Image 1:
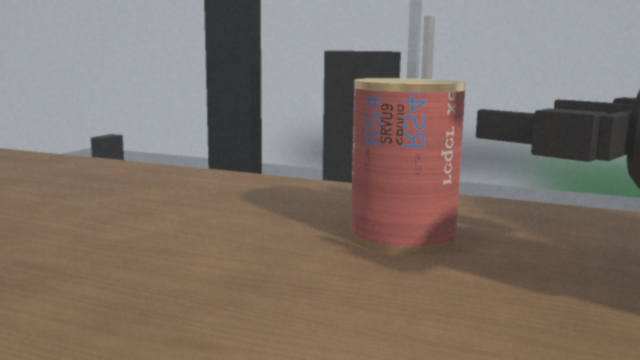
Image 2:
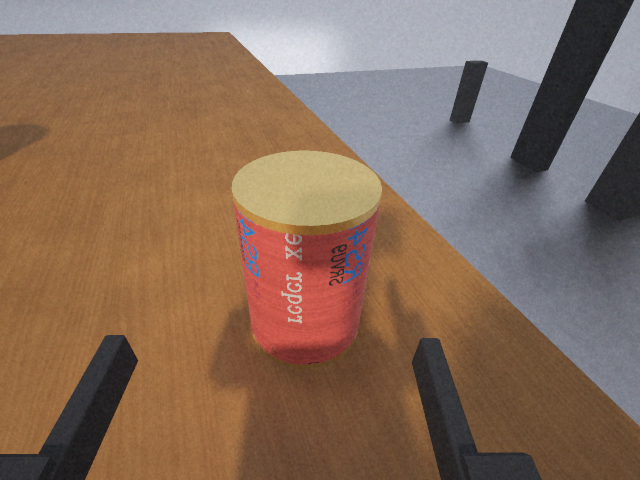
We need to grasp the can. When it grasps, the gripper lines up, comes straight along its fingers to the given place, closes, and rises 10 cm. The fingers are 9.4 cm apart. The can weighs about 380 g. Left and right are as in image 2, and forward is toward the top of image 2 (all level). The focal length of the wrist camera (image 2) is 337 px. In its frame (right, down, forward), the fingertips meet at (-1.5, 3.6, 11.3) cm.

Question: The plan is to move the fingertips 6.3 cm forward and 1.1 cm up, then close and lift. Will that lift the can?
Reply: No.

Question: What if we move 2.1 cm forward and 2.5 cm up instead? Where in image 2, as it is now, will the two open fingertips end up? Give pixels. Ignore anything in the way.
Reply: (137, 247) and (417, 252)

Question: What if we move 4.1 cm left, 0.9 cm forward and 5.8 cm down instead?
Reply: (90, 402) and (297, 402)
